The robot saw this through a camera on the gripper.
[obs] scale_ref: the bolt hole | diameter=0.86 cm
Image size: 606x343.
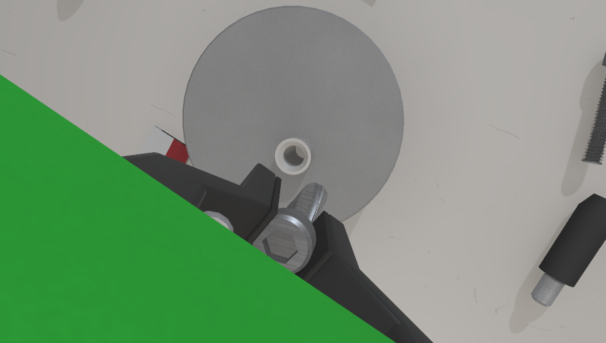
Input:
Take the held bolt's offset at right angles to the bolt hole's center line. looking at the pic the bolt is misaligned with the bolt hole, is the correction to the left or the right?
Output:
to the left

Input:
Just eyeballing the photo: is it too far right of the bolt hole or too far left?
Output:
It's too far right.

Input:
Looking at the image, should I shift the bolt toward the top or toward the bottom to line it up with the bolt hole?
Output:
Shift it toward the top of the image.

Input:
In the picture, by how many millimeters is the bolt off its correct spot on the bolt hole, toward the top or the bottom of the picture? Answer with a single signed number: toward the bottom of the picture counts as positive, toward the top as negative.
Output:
+6 mm
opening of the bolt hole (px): (292,156)
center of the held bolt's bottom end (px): (314,195)
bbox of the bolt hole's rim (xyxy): [282, 145, 303, 167]
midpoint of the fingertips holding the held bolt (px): (285,214)
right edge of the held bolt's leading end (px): (327,195)
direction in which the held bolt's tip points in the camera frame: [0.17, -0.15, 0.97]
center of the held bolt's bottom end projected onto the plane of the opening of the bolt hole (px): (329,173)
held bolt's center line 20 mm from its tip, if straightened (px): (303,211)
